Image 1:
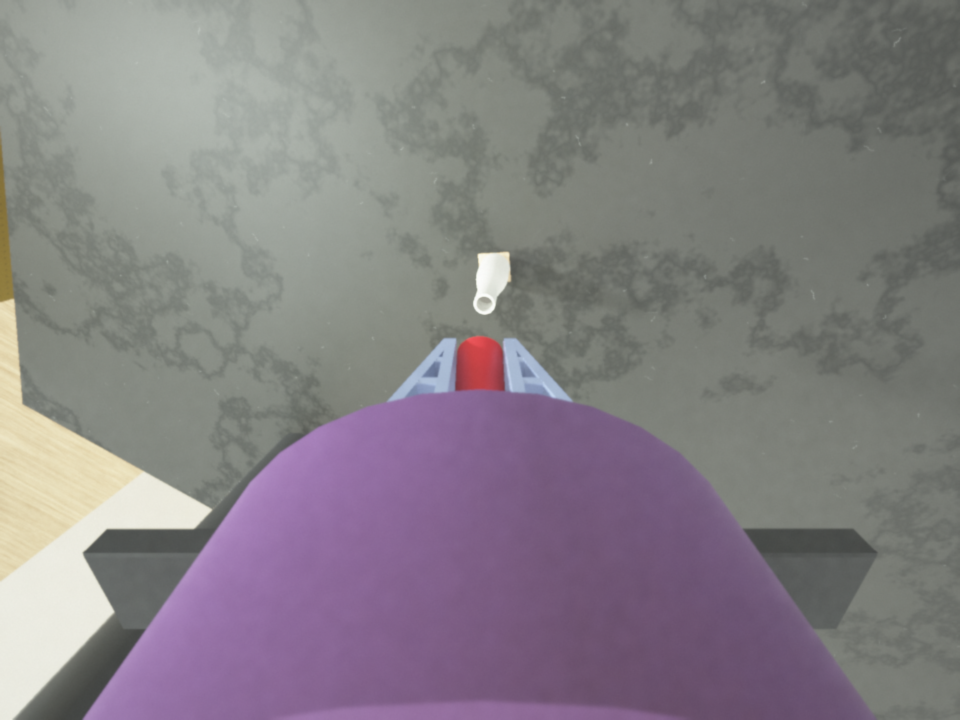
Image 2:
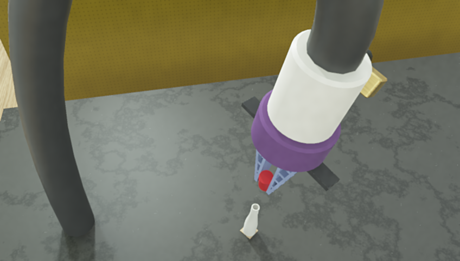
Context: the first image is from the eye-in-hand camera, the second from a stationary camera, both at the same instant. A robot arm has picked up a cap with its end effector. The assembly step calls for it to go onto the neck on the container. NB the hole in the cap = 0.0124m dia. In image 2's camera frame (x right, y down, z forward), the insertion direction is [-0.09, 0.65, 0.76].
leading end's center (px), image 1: [480, 353]
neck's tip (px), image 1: [484, 304]
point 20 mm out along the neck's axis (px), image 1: [479, 318]
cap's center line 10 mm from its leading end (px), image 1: [480, 372]
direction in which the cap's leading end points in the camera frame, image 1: [0.00, -0.69, 0.73]
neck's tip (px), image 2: [255, 207]
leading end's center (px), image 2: [265, 184]
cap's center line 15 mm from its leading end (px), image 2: [265, 180]
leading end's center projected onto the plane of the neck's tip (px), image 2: [258, 208]
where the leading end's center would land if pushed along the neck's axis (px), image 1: [493, 301]

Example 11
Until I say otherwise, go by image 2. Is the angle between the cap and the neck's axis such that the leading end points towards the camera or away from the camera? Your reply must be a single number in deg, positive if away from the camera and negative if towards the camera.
17

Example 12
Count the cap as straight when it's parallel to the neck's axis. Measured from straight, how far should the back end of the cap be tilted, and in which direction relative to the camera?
17°, away from the camera

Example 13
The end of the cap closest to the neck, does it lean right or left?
It leans right.

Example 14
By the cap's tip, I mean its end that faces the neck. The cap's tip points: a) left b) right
b

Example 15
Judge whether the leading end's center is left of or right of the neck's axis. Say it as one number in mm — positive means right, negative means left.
4.5

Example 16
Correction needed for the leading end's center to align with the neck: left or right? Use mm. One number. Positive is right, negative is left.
-4.5

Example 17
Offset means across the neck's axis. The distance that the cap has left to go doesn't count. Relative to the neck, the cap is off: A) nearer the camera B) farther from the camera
A

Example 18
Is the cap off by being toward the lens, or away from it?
Toward the lens, 0.9 mm.

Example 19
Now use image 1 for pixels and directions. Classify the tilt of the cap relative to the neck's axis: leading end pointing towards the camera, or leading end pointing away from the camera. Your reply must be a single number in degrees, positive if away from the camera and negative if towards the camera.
-14

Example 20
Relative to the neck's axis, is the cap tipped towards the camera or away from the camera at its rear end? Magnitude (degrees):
14 deg away
